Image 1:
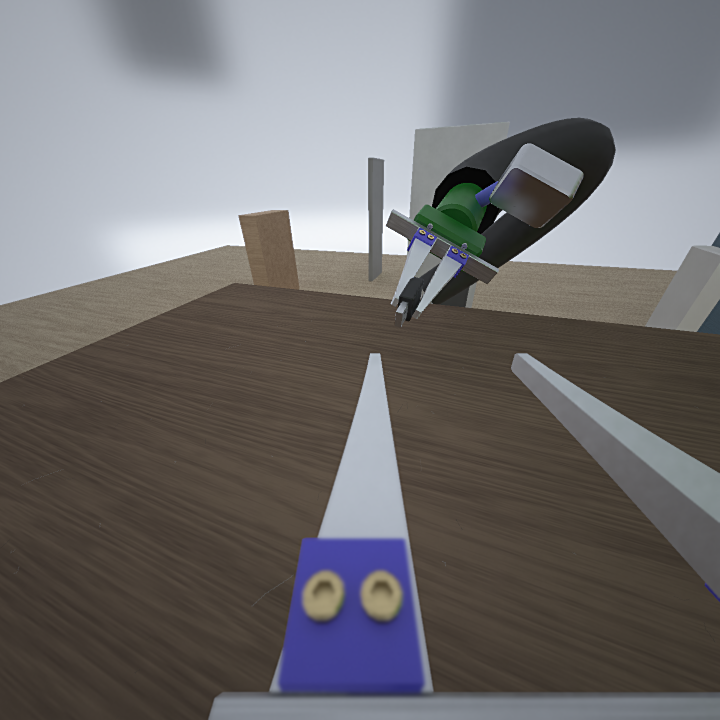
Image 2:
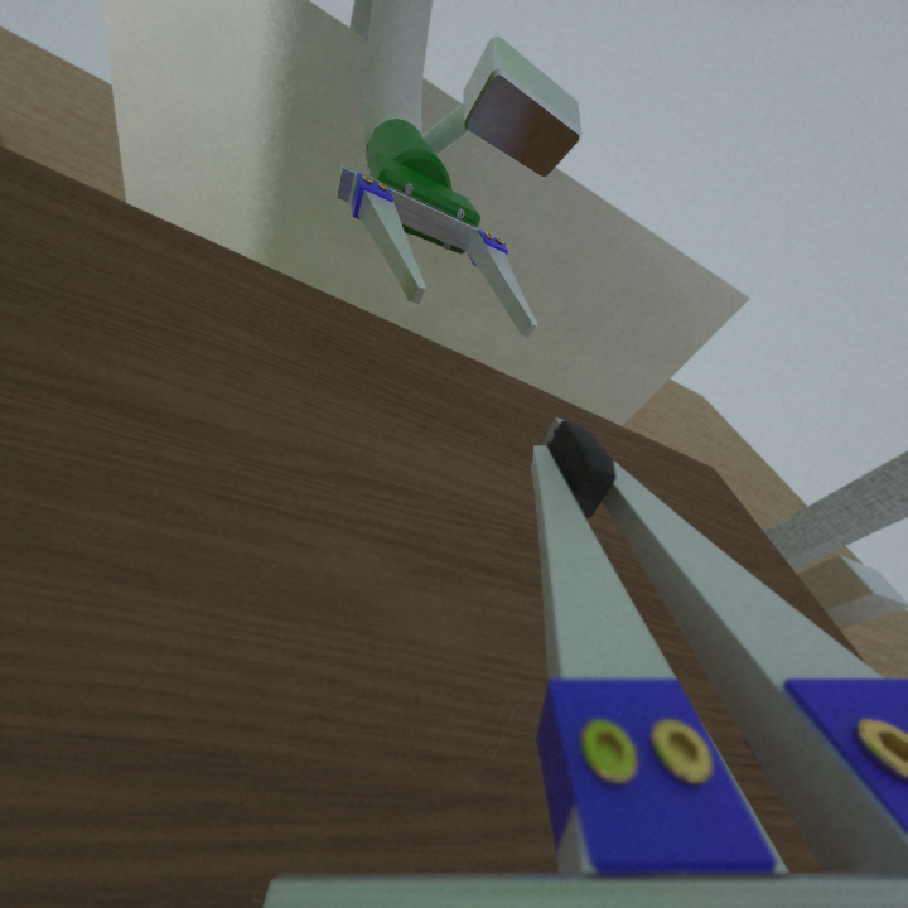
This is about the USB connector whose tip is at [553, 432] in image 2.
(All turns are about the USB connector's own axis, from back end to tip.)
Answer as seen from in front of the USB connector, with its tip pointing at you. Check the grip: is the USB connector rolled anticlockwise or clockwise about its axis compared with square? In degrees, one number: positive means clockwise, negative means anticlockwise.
-19
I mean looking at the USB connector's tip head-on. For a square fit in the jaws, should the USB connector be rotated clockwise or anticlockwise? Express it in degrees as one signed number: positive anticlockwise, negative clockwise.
-19
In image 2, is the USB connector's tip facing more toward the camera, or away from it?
away
